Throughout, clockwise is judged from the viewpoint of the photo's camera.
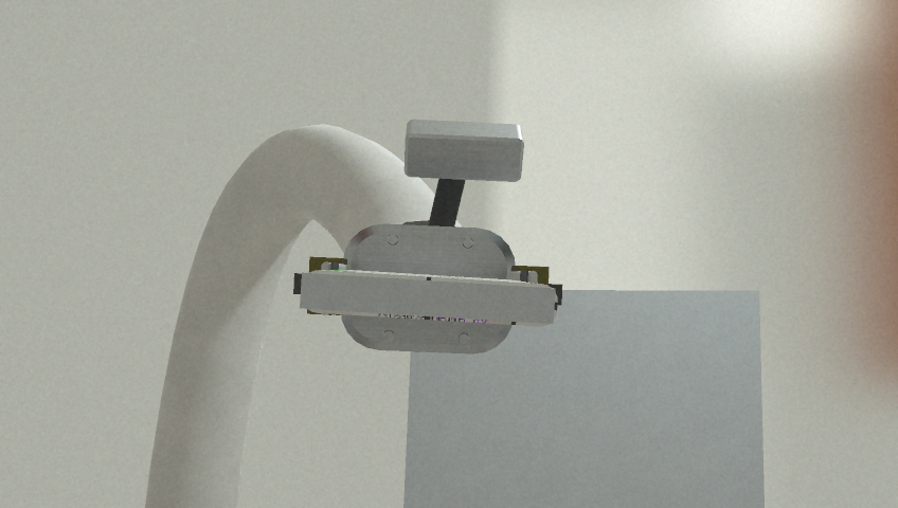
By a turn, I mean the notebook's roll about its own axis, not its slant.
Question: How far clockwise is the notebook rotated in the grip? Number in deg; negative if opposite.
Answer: 1

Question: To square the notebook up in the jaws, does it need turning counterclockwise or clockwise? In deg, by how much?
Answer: 1° counterclockwise

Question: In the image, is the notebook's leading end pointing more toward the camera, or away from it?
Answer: toward
